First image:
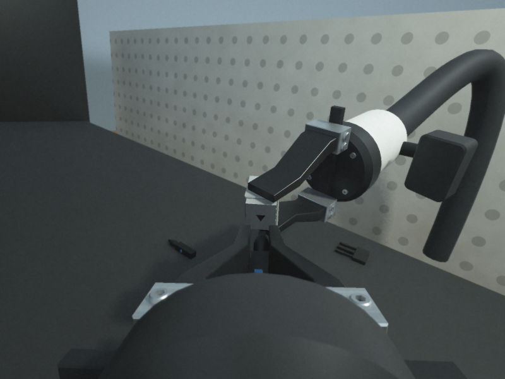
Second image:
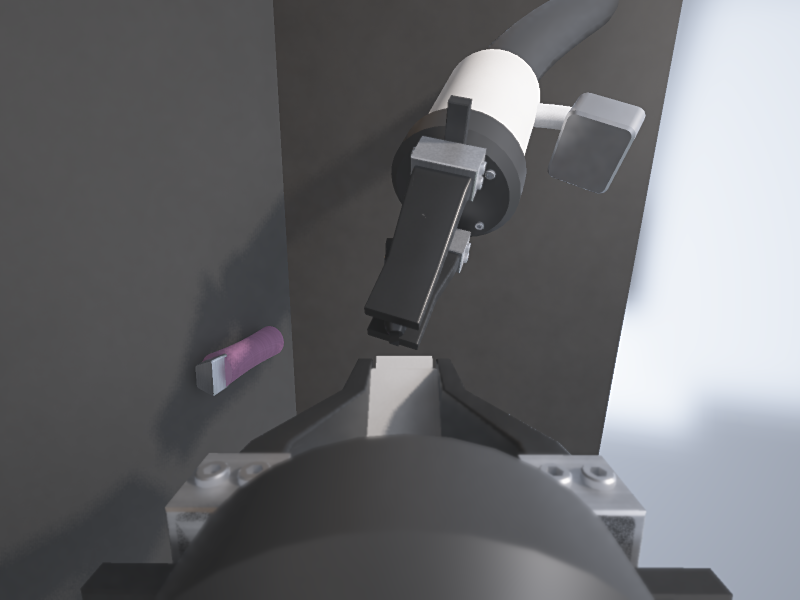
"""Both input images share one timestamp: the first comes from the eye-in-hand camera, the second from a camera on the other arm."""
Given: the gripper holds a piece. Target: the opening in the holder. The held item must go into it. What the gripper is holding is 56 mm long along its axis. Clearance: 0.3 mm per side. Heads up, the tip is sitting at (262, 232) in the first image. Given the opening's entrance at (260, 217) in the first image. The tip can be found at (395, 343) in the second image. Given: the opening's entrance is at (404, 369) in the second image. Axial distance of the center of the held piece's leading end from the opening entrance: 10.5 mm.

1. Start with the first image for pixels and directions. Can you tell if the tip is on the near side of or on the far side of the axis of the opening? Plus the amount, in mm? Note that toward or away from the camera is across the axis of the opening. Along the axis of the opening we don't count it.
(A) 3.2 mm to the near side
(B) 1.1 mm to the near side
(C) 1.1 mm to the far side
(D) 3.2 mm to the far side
D
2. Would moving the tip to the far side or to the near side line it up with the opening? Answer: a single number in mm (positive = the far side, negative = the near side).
-3.2
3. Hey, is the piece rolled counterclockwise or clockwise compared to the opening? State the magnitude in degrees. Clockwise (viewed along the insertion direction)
Unclear from this view: probably between 20° clockwise and 14° counterclockwise. I'd look again from closer, or from another side.
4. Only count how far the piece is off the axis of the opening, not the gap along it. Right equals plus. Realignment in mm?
-2.4 mm
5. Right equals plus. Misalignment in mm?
2.4 mm
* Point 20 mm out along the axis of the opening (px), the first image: (257, 238)
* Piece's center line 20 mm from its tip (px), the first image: (260, 256)
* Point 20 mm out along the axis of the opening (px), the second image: (404, 327)
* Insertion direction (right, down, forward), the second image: [-0.01, 0.76, -0.65]
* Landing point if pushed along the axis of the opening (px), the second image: (395, 366)
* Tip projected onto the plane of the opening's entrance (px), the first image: (263, 221)
